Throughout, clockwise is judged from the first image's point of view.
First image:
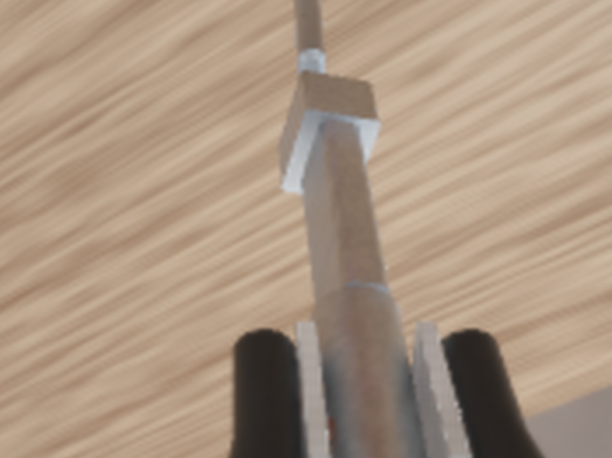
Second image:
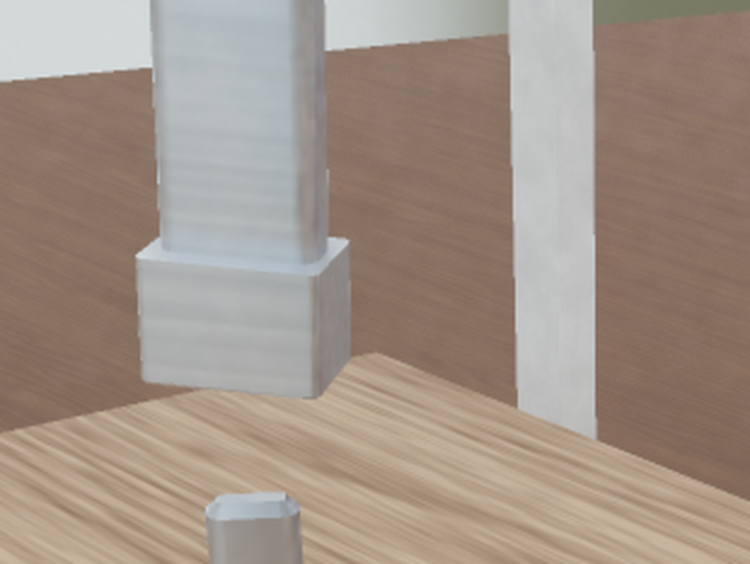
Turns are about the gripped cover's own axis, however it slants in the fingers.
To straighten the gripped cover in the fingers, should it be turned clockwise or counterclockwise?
Counterclockwise

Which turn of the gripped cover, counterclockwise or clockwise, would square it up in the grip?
Counterclockwise
